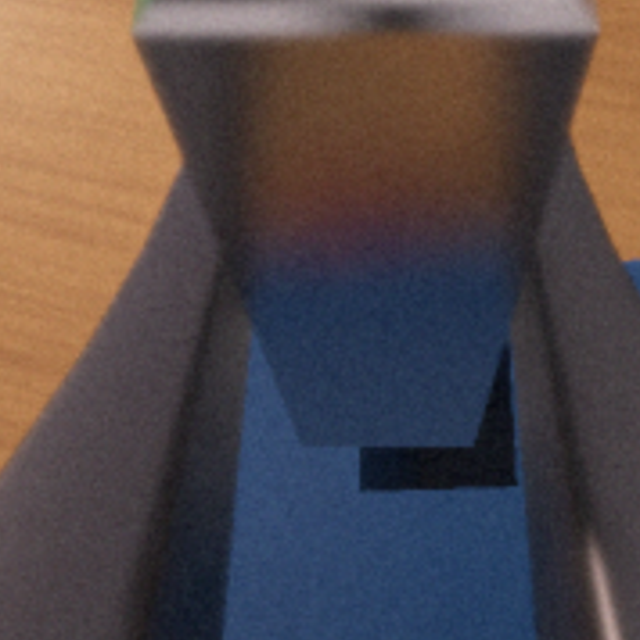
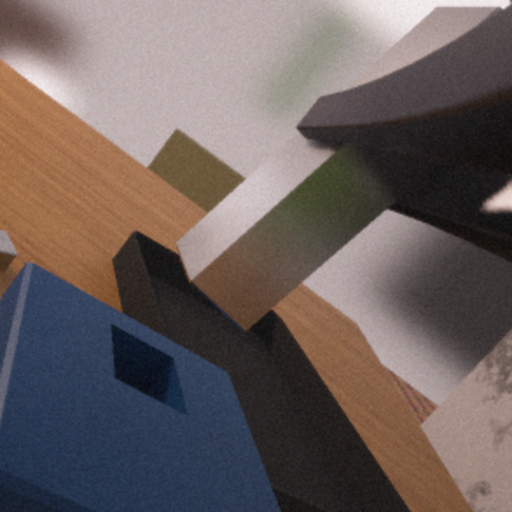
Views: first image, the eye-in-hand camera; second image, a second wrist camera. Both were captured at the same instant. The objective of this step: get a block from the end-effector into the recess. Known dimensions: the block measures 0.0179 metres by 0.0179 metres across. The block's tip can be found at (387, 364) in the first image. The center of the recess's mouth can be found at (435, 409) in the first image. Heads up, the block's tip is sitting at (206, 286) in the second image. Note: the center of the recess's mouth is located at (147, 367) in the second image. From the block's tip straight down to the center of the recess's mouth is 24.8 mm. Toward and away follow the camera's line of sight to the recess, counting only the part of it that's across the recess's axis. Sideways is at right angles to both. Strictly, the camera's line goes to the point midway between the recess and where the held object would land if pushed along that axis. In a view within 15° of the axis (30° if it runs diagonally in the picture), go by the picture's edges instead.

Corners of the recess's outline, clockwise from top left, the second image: (110, 323), (173, 358), (188, 416), (114, 378)
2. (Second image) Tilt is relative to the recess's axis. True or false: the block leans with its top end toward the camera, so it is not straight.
False
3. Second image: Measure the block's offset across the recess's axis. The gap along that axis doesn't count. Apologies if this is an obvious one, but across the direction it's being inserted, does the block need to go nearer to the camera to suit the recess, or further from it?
further
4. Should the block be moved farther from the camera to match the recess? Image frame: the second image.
Yes
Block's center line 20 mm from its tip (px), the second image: (272, 228)
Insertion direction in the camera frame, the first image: [0.20, 0.45, 0.87]
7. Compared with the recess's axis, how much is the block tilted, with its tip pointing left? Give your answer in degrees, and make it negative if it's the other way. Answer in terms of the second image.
+9
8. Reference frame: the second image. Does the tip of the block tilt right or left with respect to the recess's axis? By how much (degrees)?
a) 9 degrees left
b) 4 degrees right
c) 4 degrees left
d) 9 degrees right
a
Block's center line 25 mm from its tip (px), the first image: (384, 288)
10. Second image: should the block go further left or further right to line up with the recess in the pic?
further right
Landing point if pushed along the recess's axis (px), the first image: (425, 414)
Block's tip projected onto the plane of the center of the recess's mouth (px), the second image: (143, 366)
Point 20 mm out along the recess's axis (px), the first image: (407, 370)
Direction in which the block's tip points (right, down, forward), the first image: [0.01, 0.46, 0.89]
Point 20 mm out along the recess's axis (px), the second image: (197, 304)
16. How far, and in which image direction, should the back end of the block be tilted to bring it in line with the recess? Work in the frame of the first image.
11° to the left
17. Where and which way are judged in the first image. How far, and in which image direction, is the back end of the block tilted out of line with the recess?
11° to the right
